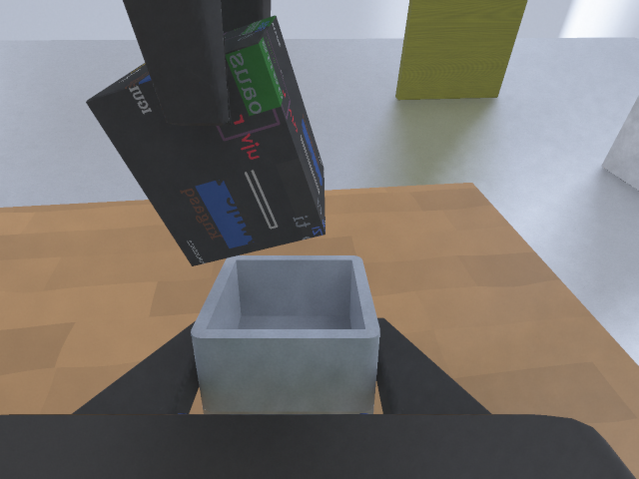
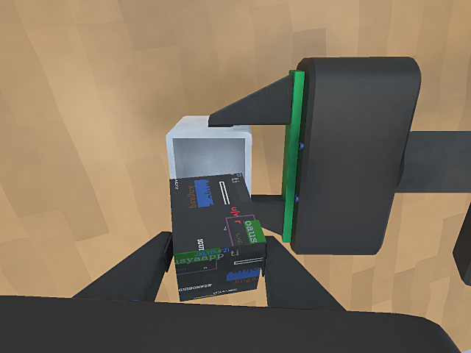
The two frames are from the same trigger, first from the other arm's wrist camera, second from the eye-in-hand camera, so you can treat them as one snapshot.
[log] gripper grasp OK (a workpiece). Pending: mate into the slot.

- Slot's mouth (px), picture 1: (290, 289)
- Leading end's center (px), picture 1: (264, 212)
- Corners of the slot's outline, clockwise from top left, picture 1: (236, 259), (352, 259), (365, 329), (205, 329)
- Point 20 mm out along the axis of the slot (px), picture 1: (288, 230)
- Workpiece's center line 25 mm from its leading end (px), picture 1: (228, 132)
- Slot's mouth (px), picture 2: (210, 172)
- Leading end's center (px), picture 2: (206, 201)
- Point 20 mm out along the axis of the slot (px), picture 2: (206, 186)
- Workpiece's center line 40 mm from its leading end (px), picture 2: (218, 265)
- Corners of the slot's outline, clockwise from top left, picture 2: (172, 138), (245, 138), (244, 203), (178, 202)
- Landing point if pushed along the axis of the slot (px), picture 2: (211, 182)
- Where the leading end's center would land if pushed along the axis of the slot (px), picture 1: (269, 289)
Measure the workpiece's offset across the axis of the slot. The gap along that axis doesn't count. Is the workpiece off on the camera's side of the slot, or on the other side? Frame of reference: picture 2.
the other side
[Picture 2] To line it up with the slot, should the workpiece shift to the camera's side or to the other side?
the camera's side
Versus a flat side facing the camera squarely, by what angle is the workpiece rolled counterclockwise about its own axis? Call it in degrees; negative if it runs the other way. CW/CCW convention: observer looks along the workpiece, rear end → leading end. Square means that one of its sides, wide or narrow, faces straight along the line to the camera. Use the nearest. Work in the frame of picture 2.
-7
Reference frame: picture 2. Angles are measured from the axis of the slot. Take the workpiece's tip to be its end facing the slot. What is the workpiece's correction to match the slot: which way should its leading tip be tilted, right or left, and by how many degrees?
Right, 17 degrees
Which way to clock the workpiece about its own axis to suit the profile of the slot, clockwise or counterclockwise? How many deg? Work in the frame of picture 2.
Counterclockwise, 2 degrees
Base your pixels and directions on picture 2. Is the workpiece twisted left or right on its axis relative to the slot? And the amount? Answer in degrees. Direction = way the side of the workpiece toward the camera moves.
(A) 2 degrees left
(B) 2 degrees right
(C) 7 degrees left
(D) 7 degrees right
B
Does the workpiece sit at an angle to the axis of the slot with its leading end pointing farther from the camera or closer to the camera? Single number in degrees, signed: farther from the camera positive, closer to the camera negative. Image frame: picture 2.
-13
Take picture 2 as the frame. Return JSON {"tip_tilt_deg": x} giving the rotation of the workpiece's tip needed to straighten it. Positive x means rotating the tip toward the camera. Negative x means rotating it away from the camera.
{"tip_tilt_deg": -13}
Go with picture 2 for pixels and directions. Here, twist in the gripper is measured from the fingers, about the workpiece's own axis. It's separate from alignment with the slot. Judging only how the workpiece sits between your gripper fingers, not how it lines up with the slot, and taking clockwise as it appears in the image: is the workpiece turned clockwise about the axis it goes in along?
Yes
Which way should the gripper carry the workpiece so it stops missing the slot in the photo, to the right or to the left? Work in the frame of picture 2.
It should carry it to the left.
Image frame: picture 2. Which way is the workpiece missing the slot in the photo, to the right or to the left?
It's missing it to the right.
